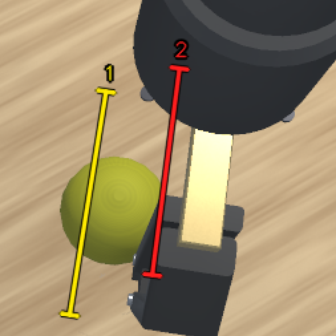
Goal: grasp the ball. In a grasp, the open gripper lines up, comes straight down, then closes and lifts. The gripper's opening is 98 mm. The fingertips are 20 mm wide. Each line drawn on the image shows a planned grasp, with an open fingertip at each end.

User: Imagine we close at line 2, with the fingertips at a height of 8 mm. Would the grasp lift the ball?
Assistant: No
